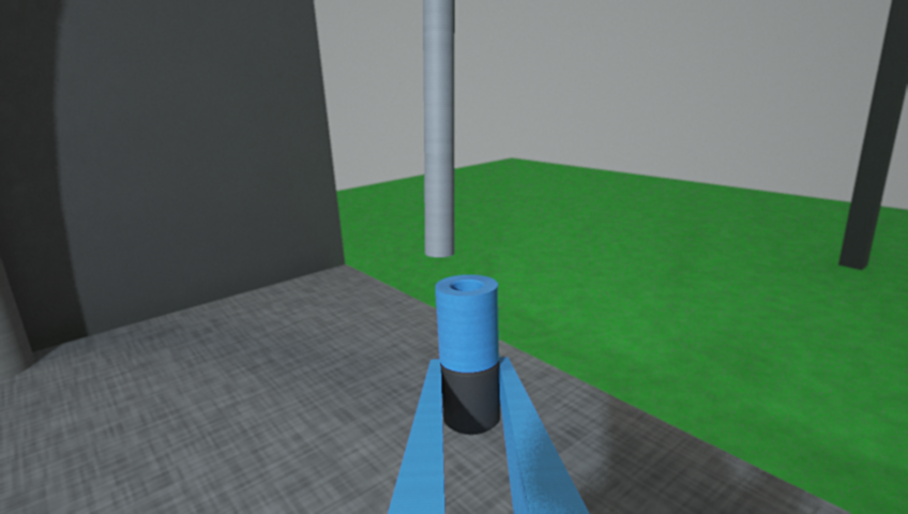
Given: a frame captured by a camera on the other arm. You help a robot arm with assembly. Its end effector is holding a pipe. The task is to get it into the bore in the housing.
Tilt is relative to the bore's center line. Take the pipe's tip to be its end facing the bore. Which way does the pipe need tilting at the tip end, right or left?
Right

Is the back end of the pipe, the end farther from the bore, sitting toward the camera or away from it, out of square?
Away from it

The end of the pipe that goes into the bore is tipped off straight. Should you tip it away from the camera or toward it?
away

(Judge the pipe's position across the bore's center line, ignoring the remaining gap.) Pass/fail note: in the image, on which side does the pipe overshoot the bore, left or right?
Left

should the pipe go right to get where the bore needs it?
yes
